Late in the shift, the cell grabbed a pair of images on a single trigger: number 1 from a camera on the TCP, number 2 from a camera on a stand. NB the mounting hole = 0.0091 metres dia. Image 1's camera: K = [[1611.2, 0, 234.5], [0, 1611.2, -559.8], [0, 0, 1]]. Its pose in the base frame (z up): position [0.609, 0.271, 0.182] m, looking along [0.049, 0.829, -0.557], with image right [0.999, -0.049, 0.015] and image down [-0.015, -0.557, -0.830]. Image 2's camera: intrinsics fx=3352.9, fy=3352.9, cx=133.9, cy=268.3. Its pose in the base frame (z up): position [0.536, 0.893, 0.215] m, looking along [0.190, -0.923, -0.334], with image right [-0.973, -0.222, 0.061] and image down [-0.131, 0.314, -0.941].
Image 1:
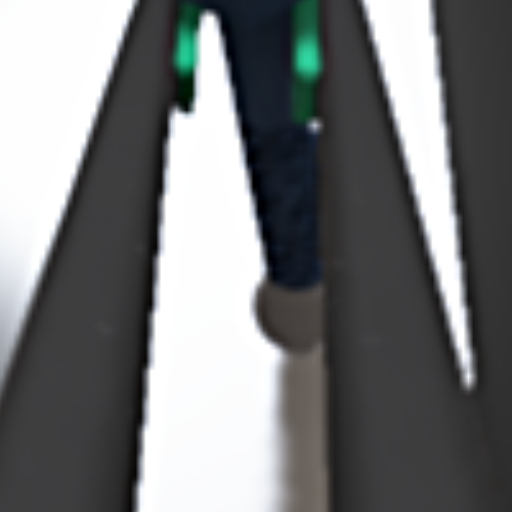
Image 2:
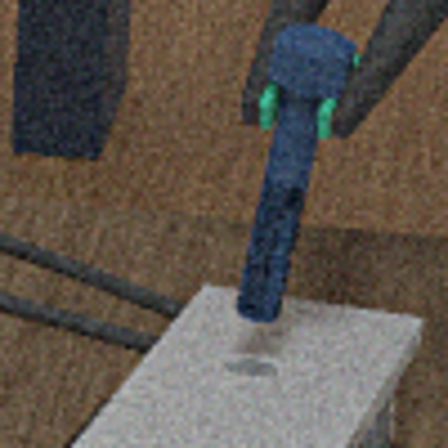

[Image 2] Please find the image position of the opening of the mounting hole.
(252, 365)

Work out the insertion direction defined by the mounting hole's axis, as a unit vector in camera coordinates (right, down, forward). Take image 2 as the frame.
[-0.06, 0.94, 0.33]

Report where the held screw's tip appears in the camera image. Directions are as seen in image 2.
(256, 313)

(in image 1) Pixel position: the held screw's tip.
(298, 258)

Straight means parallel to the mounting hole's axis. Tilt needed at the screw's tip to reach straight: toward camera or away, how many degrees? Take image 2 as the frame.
Toward, 6°

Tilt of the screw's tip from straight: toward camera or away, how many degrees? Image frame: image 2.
Away, 6°

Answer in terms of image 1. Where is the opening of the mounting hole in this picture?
(296, 306)

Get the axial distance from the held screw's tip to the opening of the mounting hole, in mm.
9.5

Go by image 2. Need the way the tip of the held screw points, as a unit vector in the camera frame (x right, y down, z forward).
[-0.18, 0.89, 0.43]

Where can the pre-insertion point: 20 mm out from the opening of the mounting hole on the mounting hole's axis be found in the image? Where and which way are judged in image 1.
(303, 200)

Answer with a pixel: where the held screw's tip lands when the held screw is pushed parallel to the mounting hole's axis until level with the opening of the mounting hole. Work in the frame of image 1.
(295, 306)

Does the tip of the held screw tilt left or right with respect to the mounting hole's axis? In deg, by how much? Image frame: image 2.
7° left

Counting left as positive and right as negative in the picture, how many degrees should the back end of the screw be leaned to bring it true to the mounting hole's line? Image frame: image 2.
7°

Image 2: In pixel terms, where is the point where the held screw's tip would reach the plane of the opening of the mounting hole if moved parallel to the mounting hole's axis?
(252, 365)

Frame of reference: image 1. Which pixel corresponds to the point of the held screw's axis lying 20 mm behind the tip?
(276, 134)
